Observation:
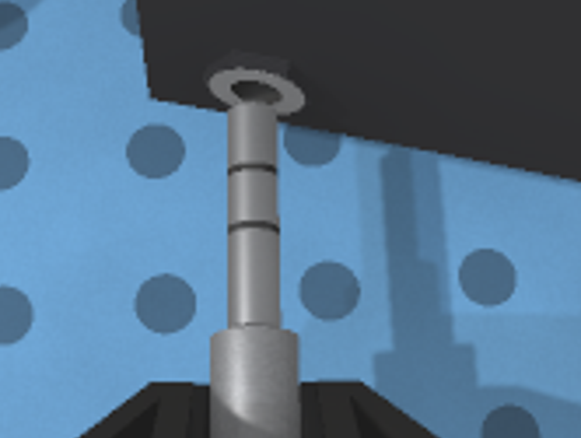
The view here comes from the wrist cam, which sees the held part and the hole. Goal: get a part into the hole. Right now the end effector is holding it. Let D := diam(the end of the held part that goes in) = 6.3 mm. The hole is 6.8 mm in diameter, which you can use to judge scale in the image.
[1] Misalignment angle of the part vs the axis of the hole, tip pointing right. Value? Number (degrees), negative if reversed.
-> -11

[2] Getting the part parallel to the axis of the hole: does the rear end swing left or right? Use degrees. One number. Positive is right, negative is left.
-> -11

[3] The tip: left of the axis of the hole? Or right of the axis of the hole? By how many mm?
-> 0.2 mm left

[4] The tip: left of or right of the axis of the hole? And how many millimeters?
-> 0.2 mm left

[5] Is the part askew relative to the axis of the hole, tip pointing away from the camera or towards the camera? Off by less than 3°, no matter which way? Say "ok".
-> ok
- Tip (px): (252, 106)
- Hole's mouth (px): (256, 92)
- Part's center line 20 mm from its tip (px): (253, 256)
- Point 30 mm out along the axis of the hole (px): (209, 317)
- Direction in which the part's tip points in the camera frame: [-0.02, -0.94, 0.34]
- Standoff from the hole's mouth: 2.1 mm
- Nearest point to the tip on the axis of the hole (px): (253, 106)
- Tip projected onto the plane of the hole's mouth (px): (255, 92)
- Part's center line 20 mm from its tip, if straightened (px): (220, 254)
